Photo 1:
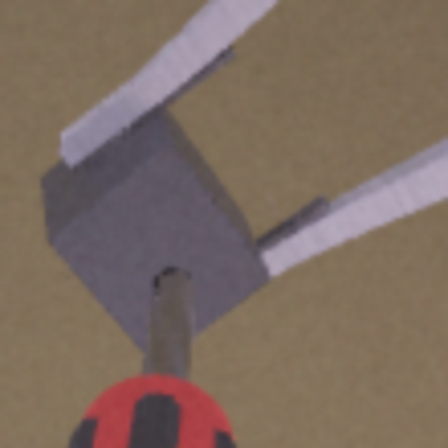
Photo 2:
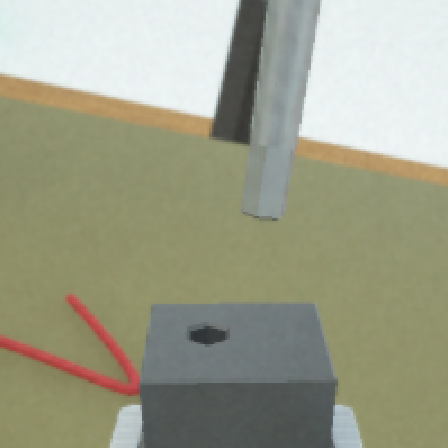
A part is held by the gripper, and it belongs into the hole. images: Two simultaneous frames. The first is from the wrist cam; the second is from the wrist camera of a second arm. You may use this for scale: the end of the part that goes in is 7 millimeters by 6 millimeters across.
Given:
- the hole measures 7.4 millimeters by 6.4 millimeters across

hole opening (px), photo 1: (172, 287)
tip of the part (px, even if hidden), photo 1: (176, 289)
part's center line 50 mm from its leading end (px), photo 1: (157, 436)
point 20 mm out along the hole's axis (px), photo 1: (186, 336)
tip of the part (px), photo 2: (262, 215)
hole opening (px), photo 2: (207, 333)
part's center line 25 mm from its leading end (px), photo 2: (291, 23)
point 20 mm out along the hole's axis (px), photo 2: (204, 220)
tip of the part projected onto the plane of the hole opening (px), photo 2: (259, 343)
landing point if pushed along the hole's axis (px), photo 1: (160, 237)

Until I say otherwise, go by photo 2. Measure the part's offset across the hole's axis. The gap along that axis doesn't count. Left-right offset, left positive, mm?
-8.9 mm

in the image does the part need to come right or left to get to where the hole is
left

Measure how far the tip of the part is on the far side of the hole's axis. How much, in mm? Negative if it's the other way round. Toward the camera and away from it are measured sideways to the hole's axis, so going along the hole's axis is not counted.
-3.7

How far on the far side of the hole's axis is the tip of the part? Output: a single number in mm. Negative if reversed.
-3.7

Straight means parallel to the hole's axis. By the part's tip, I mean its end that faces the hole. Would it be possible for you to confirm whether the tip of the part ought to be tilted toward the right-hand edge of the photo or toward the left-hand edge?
It ought to be tilted toward the right-hand edge.

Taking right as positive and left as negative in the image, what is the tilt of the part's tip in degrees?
-8°

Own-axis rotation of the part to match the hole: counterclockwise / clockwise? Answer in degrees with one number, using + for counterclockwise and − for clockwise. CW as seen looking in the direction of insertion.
19

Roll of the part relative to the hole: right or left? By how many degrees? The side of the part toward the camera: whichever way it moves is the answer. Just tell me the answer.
left, 19°

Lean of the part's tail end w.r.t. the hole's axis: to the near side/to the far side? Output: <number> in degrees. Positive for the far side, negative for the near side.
7

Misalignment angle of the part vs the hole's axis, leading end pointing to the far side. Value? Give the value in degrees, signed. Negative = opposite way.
-7

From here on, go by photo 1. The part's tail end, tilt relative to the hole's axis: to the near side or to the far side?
near side
